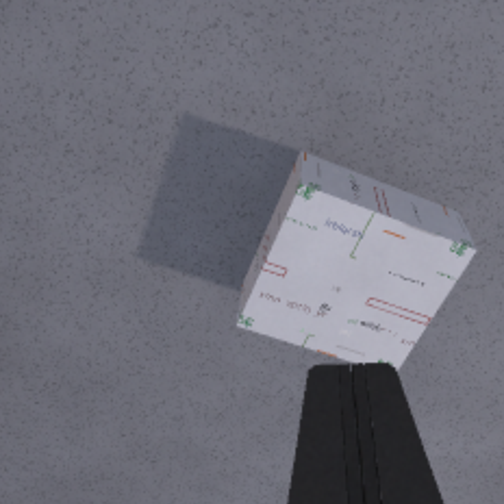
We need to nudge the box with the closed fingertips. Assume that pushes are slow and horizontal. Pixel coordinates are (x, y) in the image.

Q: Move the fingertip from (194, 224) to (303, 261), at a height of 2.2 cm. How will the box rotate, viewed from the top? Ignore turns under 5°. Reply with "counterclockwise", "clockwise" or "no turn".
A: no turn
